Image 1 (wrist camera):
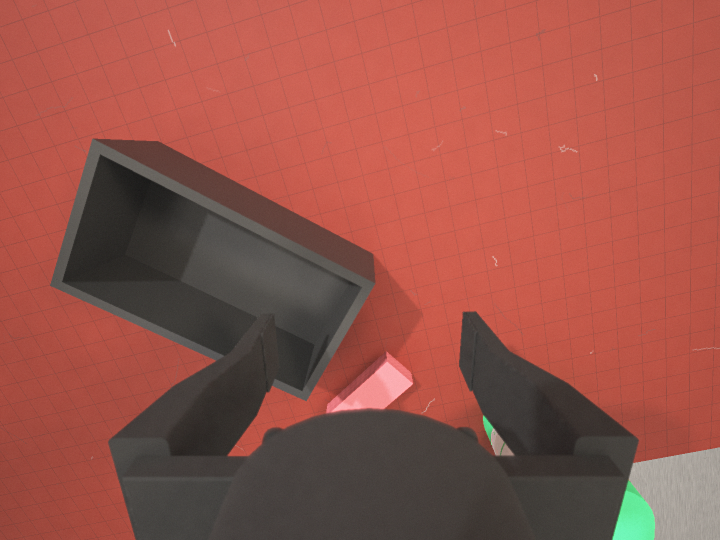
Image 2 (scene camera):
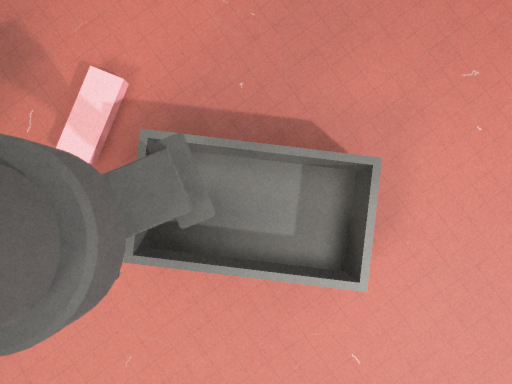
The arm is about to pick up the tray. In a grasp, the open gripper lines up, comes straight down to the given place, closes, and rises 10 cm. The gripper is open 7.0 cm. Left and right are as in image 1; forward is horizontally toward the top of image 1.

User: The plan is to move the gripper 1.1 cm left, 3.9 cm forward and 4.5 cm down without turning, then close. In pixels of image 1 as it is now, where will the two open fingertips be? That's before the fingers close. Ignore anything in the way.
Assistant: [270, 219] and [421, 216]

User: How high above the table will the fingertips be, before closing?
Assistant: 1.5 cm

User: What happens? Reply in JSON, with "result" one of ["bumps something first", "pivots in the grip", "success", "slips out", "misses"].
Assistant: {"result": "bumps something first"}
